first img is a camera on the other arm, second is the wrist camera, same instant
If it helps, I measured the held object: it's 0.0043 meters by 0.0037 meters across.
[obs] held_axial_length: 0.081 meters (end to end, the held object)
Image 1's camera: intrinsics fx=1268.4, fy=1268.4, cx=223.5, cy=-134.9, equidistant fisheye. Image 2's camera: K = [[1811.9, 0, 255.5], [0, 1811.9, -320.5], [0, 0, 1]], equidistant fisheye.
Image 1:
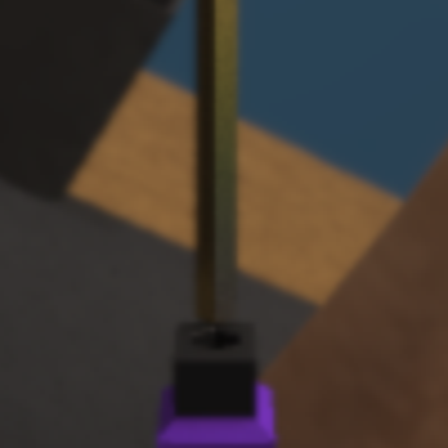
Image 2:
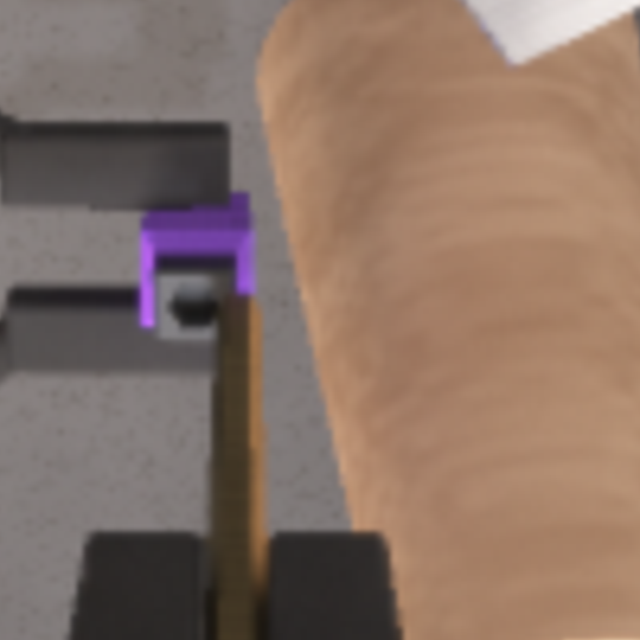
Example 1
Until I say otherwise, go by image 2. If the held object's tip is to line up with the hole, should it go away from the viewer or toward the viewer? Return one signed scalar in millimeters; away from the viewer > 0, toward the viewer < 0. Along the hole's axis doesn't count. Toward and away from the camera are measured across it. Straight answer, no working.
+0.2

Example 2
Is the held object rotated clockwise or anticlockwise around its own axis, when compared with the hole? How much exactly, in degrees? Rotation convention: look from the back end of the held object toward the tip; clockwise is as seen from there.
Hard to tell from this view: somewhere between 26° clockwise and 8° anticlockwise. I'd look again from closer, or from another side.

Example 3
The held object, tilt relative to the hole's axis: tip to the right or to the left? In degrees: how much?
0°

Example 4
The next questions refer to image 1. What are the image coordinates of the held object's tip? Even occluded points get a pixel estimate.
[216, 316]

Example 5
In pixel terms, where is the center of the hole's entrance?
[215, 338]

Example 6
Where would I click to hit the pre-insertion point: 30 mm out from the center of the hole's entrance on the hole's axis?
[215, 11]

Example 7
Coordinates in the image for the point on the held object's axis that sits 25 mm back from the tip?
[215, 55]

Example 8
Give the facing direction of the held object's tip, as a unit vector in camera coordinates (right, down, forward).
[0.00, 1.00, 0.03]

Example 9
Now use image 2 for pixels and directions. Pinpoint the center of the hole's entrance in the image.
[194, 307]

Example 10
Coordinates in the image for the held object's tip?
[238, 308]

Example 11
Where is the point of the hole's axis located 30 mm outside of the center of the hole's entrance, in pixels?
[185, 432]

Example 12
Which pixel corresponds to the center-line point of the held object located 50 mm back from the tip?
[236, 548]

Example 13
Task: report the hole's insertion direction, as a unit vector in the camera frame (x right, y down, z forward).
[-0.01, -0.01, 1.00]

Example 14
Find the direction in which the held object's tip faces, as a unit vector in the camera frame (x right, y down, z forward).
[-0.01, -0.01, 1.00]

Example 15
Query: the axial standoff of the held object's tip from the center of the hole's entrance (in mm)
0.5 mm

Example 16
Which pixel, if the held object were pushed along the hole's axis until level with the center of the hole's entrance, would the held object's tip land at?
[238, 307]

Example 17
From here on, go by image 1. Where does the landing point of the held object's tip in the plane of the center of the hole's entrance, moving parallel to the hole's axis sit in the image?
[216, 320]
